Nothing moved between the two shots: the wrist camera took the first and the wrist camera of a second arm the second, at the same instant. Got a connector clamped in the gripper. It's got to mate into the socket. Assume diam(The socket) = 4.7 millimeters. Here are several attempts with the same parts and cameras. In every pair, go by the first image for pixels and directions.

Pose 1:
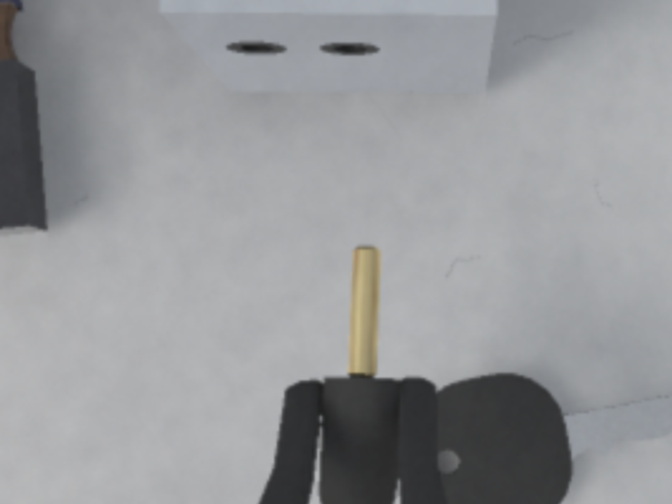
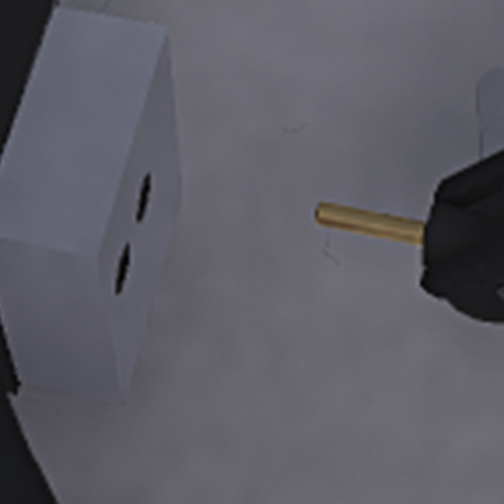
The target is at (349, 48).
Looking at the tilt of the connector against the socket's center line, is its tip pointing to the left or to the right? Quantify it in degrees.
right, 1.7°
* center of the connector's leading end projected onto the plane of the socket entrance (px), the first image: (368, 46)
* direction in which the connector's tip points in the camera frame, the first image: [0.02, -0.99, 0.15]

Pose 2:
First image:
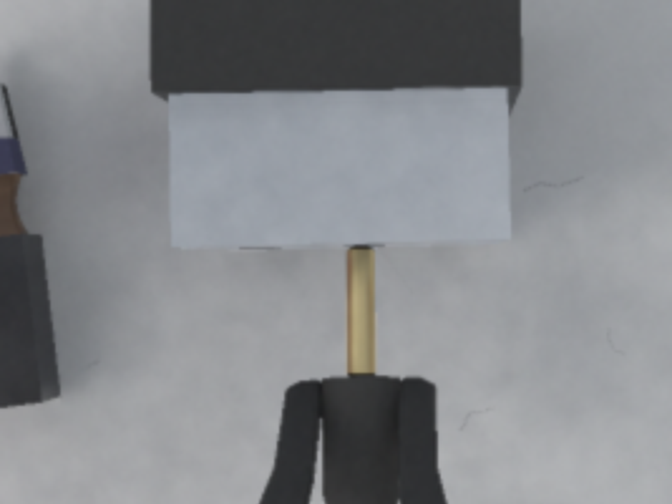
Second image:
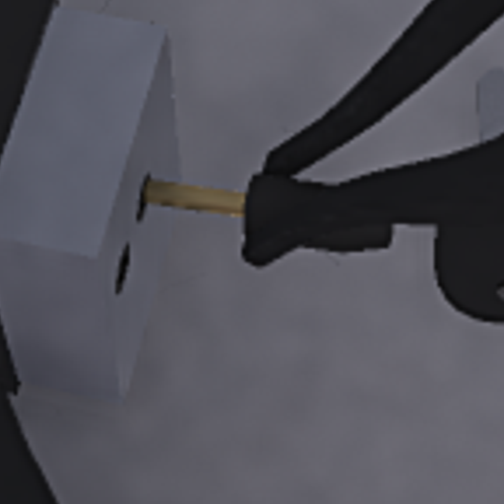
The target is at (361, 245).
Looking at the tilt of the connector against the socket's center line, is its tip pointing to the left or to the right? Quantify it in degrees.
right, 0.8°
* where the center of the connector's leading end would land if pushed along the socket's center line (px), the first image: (360, 244)
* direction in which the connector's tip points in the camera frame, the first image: [-0.02, -0.98, 0.17]

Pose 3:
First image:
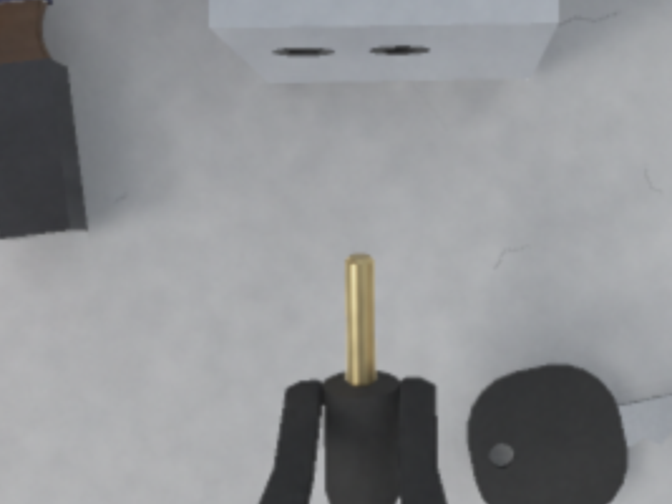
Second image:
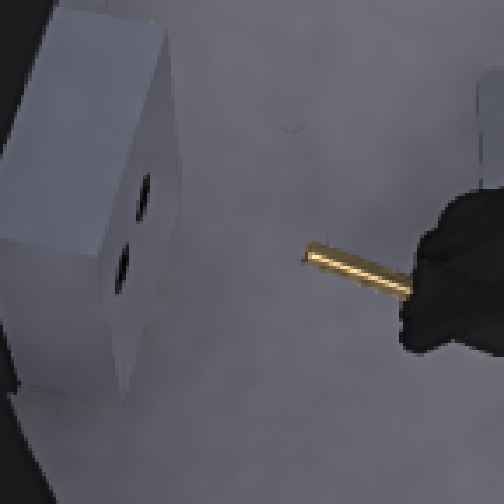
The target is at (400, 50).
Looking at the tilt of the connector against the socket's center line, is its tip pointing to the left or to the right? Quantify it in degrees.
right, 0.5°
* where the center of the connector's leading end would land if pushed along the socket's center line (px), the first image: (355, 46)
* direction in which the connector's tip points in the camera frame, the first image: [0.01, -0.97, -0.25]

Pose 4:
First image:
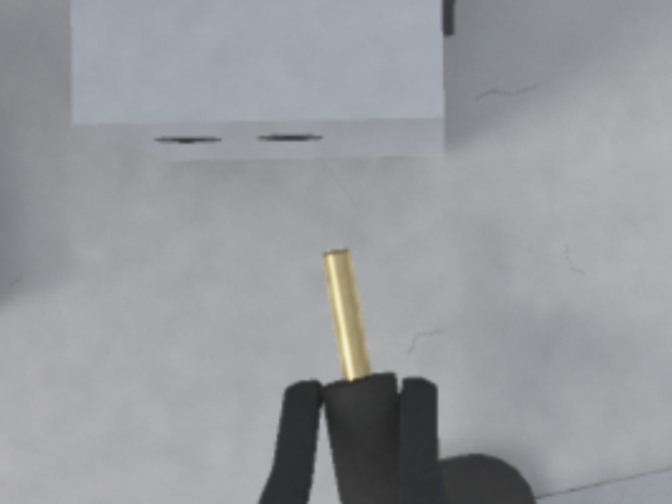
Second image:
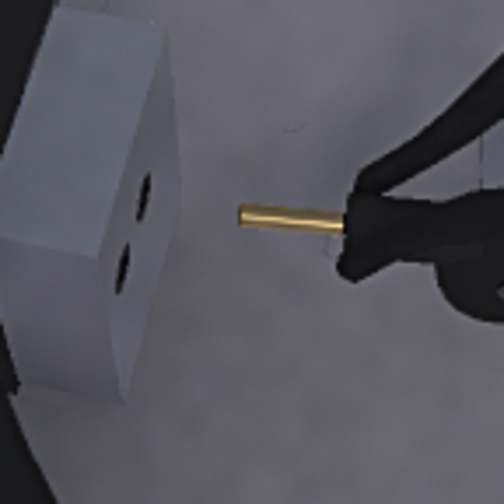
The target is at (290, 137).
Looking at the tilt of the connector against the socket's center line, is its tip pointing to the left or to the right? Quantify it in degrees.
left, 8.7°
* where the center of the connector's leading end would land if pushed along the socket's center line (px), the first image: (333, 142)
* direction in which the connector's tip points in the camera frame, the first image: [-0.17, -0.99, -0.01]
